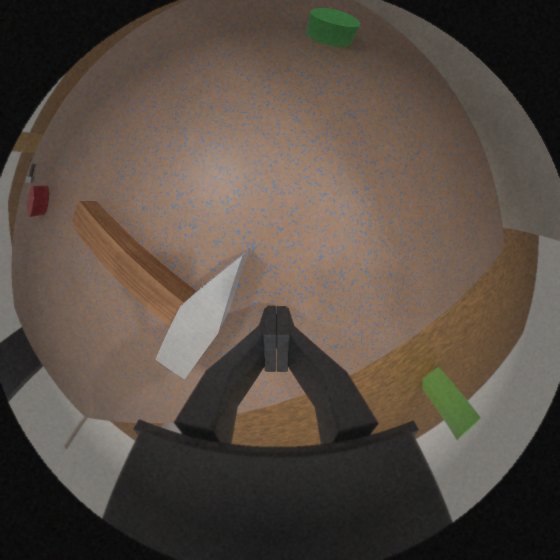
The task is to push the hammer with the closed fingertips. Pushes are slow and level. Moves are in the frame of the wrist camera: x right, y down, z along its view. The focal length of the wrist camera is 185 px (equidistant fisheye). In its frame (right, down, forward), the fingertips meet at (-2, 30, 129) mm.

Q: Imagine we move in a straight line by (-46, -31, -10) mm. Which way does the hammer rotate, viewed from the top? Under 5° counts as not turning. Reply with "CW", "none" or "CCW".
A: CCW

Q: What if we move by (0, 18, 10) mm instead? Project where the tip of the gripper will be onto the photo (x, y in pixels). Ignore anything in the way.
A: (276, 342)
